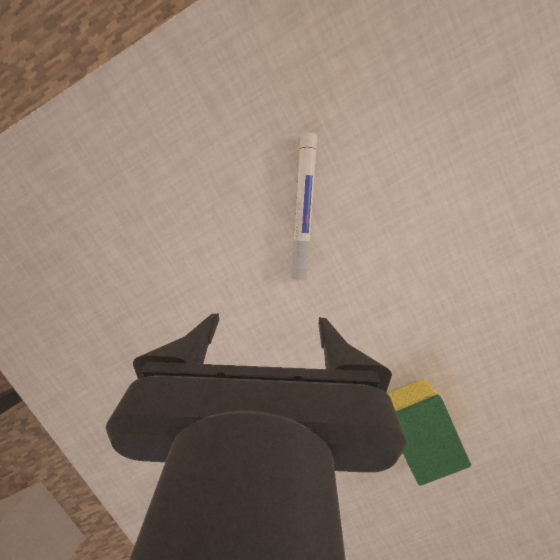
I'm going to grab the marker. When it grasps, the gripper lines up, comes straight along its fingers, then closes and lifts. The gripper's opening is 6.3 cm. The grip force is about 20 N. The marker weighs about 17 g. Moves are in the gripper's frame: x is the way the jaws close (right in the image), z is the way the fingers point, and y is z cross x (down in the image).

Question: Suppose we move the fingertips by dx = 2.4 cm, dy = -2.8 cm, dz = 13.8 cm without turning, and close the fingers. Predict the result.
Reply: It's held firmly, and lifts cleanly.
